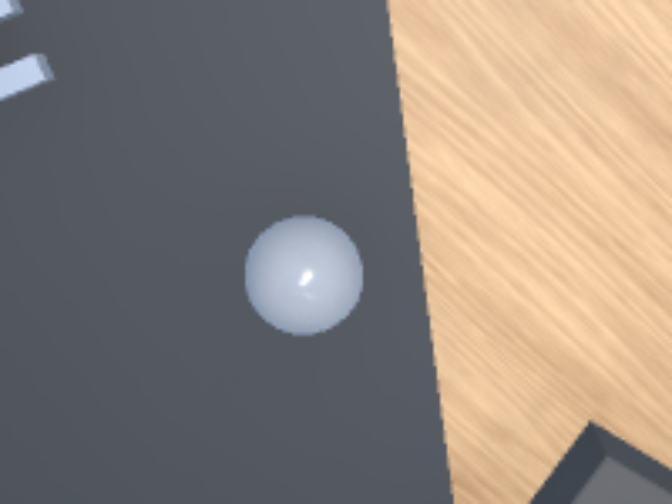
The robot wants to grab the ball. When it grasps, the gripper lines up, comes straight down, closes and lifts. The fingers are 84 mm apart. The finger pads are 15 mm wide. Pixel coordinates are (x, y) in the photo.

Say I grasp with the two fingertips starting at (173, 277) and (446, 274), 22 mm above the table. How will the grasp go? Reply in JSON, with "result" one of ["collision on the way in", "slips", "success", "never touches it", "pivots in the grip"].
{"result": "success"}
